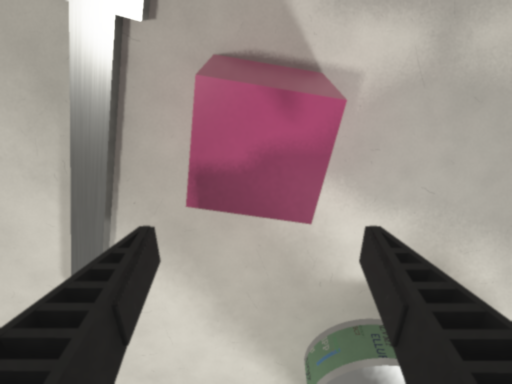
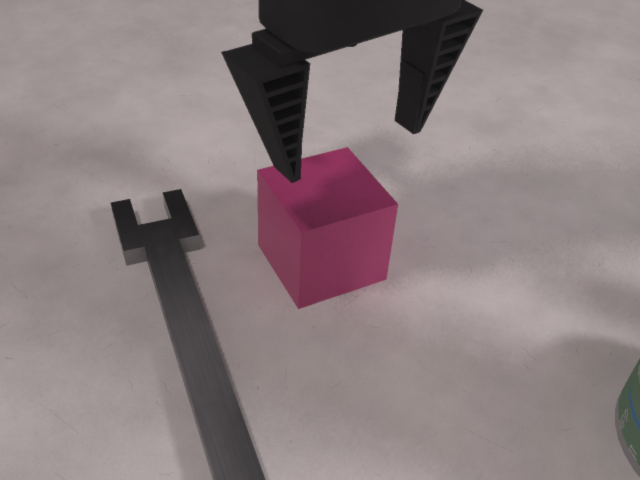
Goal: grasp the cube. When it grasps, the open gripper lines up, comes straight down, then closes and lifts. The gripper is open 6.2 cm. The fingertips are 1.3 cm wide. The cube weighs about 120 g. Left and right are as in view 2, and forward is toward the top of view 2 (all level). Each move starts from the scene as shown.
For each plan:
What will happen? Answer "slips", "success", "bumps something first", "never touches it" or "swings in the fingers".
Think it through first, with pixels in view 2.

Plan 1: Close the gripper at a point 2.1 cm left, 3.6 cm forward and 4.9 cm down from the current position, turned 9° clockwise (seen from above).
Open fingertips: (244, 200) and (351, 171)
Their height above the table: 3.2 cm
Way in: clear.
The fingers overlap it by 1.8 cm from their tips.
Width at the pads: 5.0 cm
Once gripped, the pads press on it head-on.
Weight: about 120 g
Center of mass: (323, 226), 2.4 cm horizontally from the middle of where it's gripped
The pads can hold that.
Answer: success

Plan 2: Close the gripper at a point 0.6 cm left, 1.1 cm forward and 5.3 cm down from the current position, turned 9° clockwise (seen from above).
Open fingertips: (272, 241) and (382, 208)
Their height above the table: 2.8 cm
Way in: clear.
The fingers overlap it by 2.2 cm from their tips.
Width at the pads: 5.0 cm
Once gripped, the pads press on it head-on.
Weight: about 120 g
Center of mass: (323, 226), 0.3 cm horizontally from the middle of where it's gripped
The pads can hold that.
Answer: success

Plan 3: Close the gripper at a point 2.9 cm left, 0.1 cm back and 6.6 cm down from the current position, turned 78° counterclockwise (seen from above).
Open fingertips: (261, 219) and (307, 299)
Their height above the table: 1.5 cm
Way in: clear.
The fingers overlap it by 3.5 cm from their tips.
Width at the pads: 5.0 cm
Once gripped, the pads press on it head-on.
Weight: about 120 g
Center of mass: (323, 226), 2.4 cm horizontally from the middle of where it's gripped
The pads can hold that.
Answer: success

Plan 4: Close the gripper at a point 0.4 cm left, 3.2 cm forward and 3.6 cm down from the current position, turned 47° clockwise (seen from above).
Open fingertips: (274, 161) and (395, 180)
Their height above the table: 4.5 cm
Way in: clear.
The fingers overlap it by 0.5 cm from their tips.
They meet a corner or a slope.
That's too steep for friction to hold.
Answer: slips

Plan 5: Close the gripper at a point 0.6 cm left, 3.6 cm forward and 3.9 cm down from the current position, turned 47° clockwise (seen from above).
Open fingertips: (272, 161) and (391, 179)
Their height above the table: 4.3 cm
Way in: clear.
The fingers overlap it by 0.8 cm from their tips.
They meet a corner or a slope.
That's too steep for friction to hold.
Answer: slips

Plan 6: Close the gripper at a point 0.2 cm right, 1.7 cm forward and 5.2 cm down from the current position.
Open fingertips: (295, 235) and (392, 192)
Their height above the table: 3.0 cm
Way in: a finger hits the cube at (302, 212).
Answer: bumps something first

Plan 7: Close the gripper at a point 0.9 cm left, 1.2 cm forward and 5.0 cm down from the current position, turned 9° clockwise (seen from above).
Open fingertips: (267, 233) and (377, 200)
Their height above the table: 3.2 cm
Way in: clear.
The fingers overlap it by 1.9 cm from their tips.
Width at the pads: 5.0 cm
Once gripped, the pads press on it head-on.
Weight: about 120 g
Center of mass: (323, 226), 0.1 cm horizontally from the middle of where it's gripped
The pads can hold that.
Answer: success

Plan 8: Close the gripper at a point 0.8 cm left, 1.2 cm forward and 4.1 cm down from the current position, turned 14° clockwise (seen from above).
Open fingertips: (265, 216) and (382, 191)
Their height above the table: 4.0 cm
Way in: clear.
The fingers overlap it by 1.0 cm from their tips.
Width at the pads: 5.1 cm
Once gripped, the pads press on it about 5° from head-on.
Weight: about 120 g
Center of mass: (323, 226), 0.0 cm horizontally from the middle of where it's gripped
The pads can hold that.
Answer: success
